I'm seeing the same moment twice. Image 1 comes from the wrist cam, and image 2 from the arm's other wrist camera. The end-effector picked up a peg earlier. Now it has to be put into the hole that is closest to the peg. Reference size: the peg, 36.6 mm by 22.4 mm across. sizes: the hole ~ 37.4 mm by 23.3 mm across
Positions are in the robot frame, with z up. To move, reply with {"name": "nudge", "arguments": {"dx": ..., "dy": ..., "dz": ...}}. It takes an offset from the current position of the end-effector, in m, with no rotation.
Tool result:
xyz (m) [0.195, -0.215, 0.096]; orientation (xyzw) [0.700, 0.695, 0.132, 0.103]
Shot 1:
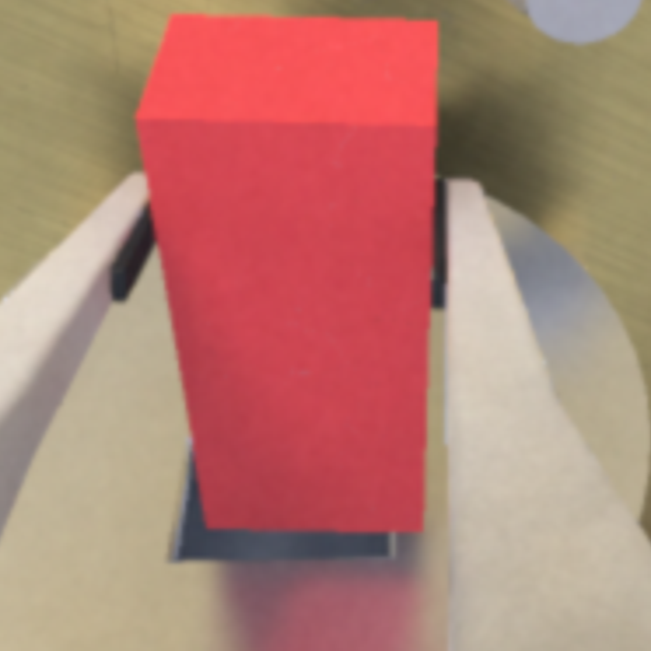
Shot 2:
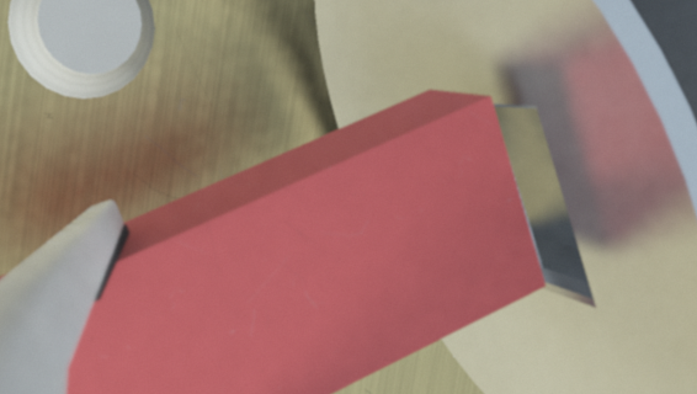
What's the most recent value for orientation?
[0.700, 0.695, 0.132, 0.103]
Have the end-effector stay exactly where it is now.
{"name": "nudge", "arguments": {"dx": 0.000, "dy": 0.000, "dz": 0.000}}
